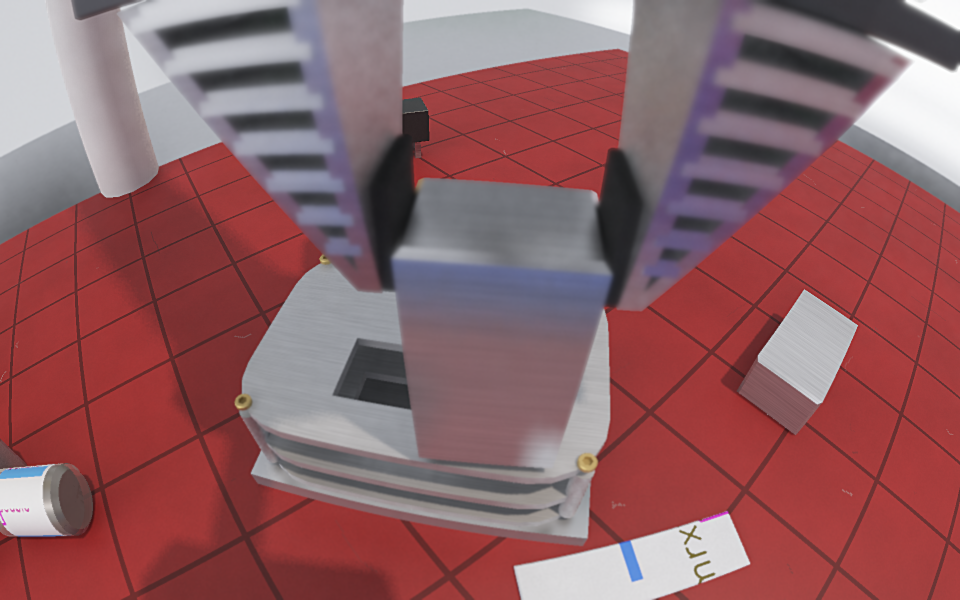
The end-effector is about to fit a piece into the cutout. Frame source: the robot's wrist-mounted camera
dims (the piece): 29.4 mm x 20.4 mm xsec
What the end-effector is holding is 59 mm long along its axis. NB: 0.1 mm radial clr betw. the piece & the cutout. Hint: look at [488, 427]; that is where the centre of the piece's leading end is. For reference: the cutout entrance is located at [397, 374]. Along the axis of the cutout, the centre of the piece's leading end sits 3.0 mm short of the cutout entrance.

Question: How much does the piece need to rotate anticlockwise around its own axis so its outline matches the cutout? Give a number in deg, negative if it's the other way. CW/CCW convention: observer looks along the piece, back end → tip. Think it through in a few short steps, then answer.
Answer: Across its tip, its midline runs from [430, 422] to [546, 431]
Matched to the cutout, that would run from [431, 418] to [546, 435]
So it's rolled about 5° anticlockwise
Answer: -5
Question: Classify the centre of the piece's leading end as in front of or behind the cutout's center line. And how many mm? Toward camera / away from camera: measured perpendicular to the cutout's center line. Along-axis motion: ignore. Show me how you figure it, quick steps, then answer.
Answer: Tip at [488, 427], cutout at [397, 374]
Gap along the axis ≈ 3.0 mm
Pushed straight in, it lands at [488, 433]
Its miss has a component of 65.4 px toward the viewer
Scale that way ≈ 3.27 px/mm
Offset = 65.4 / 3.27 = 20.0 mm
Answer: in front, 20.0 mm
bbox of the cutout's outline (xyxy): [331, 337, 460, 415]
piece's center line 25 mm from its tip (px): [494, 360]
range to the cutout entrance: 13.0 cm
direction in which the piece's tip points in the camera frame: [-0.03, 0.71, 0.70]
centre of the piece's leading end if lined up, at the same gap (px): [396, 366]
